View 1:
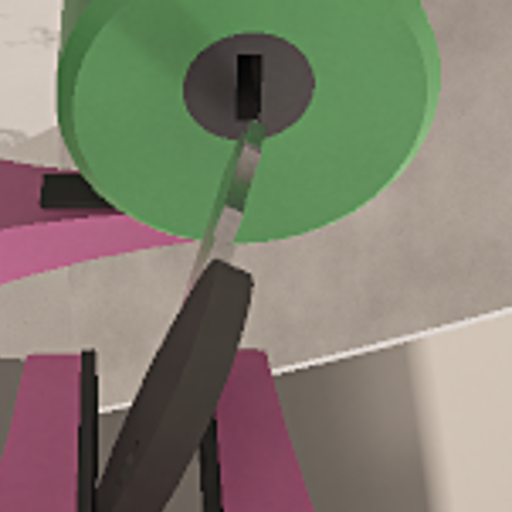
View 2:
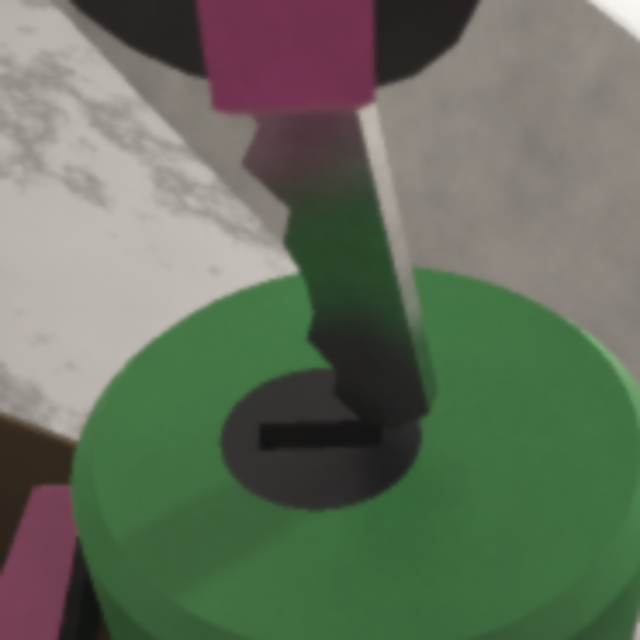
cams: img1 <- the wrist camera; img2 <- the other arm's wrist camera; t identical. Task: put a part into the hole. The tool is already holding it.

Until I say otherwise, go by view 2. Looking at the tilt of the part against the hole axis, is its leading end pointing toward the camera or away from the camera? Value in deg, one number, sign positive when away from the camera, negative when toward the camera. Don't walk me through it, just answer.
+14

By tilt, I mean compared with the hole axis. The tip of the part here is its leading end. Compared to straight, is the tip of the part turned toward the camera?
No

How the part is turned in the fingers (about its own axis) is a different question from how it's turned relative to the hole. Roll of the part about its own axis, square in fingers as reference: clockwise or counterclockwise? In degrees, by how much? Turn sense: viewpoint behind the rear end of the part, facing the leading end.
Clockwise, 23 deg

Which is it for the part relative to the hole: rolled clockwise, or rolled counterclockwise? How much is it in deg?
Clockwise, 22 deg

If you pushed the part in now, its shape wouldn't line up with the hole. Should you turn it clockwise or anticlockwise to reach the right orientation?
Turn it anticlockwise.

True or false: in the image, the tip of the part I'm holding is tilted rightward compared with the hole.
True

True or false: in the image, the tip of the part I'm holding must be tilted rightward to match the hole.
False

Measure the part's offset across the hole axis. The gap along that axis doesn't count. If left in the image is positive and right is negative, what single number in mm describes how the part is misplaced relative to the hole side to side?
-4.4 mm

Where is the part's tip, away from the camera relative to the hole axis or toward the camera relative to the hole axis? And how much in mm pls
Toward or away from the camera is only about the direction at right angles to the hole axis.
Away, 0.4 mm

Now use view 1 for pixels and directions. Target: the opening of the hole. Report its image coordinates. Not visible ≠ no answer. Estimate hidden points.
(248, 88)

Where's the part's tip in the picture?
(253, 129)

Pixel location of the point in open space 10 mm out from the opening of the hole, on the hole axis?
(258, 149)

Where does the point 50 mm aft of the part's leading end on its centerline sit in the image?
(143, 481)

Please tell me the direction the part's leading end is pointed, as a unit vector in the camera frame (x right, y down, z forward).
[0.22, -0.42, 0.88]

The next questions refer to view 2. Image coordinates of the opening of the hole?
(320, 435)

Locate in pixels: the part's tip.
(384, 414)

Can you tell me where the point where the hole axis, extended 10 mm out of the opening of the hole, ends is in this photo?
(311, 323)

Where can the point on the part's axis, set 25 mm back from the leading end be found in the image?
(310, 162)

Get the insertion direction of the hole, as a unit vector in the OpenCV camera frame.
[0.03, 0.85, 0.52]

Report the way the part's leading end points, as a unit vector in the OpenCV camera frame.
[0.16, 0.69, 0.71]

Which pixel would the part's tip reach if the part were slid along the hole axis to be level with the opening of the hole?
(385, 427)

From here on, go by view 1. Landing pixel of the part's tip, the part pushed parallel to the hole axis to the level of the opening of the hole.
(252, 122)
